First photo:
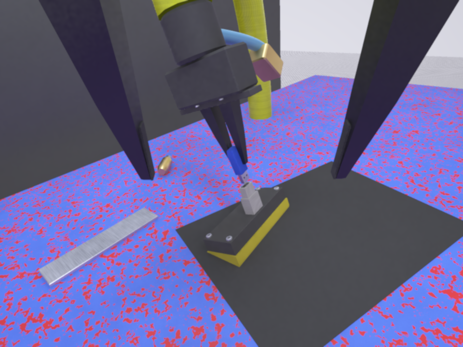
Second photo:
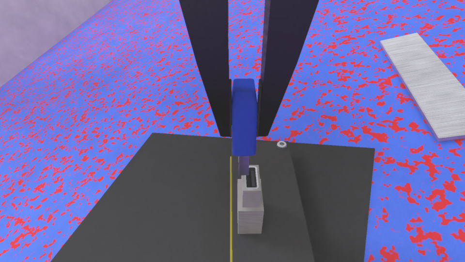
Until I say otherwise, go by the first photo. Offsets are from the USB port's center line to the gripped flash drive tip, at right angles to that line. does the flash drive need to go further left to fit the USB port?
yes
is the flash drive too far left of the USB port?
no
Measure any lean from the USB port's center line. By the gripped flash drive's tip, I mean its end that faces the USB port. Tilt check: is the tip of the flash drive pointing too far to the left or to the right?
right
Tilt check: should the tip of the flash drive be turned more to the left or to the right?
left
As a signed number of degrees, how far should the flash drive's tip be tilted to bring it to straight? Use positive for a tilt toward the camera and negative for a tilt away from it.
+5°
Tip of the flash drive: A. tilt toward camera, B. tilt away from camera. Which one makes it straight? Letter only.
A
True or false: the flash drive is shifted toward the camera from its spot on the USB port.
True
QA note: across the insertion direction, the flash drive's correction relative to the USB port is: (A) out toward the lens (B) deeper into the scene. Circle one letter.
B
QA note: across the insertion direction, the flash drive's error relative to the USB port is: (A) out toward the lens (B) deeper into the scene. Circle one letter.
A
